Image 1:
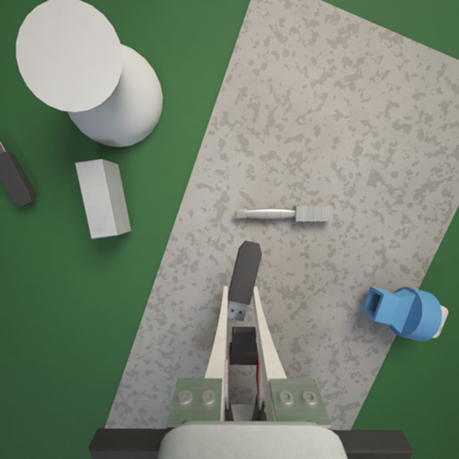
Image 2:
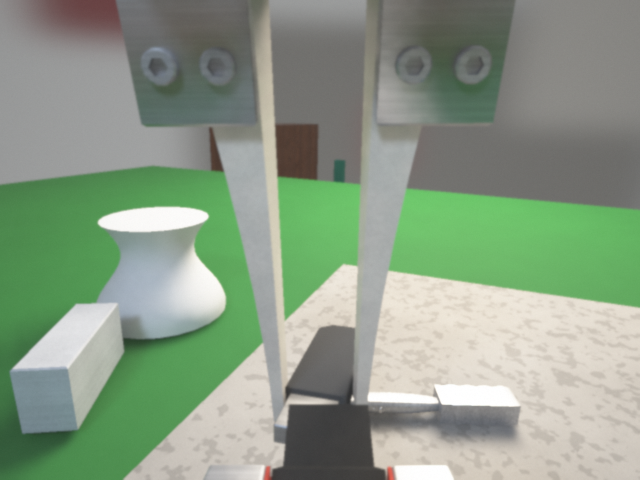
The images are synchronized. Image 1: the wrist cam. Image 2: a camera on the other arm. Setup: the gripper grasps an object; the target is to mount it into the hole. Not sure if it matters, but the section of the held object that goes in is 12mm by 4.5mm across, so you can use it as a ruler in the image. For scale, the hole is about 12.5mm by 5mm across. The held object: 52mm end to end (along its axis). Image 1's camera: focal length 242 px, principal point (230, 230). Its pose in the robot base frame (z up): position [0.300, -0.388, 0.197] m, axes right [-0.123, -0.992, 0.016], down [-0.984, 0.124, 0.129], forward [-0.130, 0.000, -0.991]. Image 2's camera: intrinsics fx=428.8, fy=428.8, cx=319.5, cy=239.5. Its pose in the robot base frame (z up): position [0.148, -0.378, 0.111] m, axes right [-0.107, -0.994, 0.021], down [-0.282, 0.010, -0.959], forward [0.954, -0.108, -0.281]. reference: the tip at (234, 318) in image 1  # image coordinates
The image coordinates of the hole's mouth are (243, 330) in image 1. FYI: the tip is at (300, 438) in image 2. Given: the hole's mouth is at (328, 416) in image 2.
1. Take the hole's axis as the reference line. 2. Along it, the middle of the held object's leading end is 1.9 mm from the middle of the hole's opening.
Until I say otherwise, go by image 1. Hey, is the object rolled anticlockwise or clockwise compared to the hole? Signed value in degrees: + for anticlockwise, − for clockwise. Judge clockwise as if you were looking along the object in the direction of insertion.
0

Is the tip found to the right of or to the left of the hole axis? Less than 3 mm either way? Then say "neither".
Left

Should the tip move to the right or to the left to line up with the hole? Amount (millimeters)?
Right, 6.2 mm

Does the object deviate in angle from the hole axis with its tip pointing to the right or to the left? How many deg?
Left, 12°

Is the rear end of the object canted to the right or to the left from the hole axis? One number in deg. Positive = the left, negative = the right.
-12

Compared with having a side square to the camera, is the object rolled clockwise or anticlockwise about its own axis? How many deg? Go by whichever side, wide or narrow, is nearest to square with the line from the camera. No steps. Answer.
Anticlockwise, 8°

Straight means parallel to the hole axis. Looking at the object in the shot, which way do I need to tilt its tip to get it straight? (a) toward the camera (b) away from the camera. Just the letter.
b

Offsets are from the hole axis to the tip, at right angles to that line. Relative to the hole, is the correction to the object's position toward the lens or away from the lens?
Toward the lens

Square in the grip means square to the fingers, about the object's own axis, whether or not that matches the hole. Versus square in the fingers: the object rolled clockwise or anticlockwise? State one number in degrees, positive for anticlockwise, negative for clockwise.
+2

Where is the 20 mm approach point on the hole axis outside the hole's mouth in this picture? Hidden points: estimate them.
(244, 303)

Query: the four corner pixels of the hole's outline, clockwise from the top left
(233, 327), (253, 327), (254, 333), (233, 333)

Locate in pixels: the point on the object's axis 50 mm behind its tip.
(251, 245)

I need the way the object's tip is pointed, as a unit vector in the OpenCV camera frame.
[-0.22, 0.97, 0.08]

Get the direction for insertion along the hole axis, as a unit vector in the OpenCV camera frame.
[0.00, 0.94, 0.33]

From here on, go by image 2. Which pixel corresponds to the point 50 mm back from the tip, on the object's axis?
(343, 335)

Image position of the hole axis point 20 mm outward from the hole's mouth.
(328, 346)

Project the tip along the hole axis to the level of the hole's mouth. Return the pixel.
(299, 447)

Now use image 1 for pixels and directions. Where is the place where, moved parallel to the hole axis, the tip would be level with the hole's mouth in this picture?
(234, 320)
